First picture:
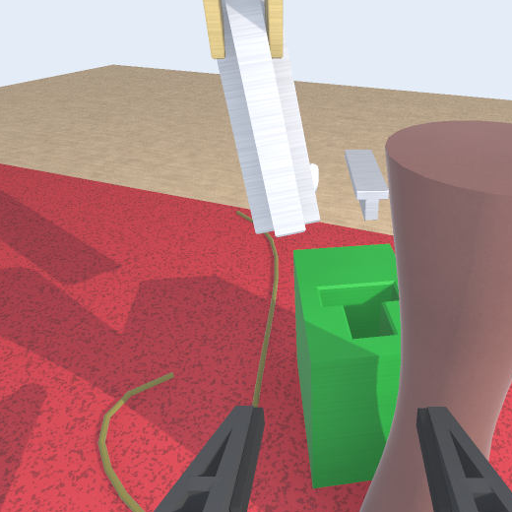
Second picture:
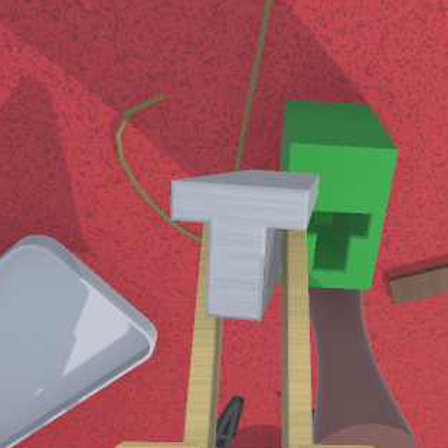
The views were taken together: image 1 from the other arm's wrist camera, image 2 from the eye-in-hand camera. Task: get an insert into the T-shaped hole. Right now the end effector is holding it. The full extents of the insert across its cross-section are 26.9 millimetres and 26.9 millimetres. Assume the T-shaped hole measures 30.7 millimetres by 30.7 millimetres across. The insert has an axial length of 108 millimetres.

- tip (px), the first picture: (289, 229)
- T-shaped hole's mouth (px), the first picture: (364, 308)
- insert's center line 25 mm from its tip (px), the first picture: (276, 166)
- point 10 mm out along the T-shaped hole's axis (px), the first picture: (365, 286)
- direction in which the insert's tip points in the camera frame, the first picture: [0.18, 0.96, 0.22]
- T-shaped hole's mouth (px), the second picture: (332, 242)
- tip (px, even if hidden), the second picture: (283, 205)
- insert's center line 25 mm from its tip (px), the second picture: (277, 212)
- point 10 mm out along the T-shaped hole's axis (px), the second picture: (334, 253)
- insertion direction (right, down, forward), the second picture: [-0.02, -0.53, 0.85]
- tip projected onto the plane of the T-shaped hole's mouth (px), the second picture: (281, 185)
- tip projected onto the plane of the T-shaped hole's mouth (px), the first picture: (291, 273)

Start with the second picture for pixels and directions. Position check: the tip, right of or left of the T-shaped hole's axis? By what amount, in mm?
18.3 mm left

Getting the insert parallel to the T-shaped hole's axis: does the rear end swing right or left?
right

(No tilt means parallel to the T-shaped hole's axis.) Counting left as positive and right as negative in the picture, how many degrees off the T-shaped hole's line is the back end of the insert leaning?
3°

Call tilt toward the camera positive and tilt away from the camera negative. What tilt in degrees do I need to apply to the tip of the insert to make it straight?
+22°

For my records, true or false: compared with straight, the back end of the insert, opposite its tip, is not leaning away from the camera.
True

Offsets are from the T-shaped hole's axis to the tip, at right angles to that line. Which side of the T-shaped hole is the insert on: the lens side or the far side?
the lens side

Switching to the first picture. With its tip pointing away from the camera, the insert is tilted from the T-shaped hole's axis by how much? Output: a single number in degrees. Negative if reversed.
-19

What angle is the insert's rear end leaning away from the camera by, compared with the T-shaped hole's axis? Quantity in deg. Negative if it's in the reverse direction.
19
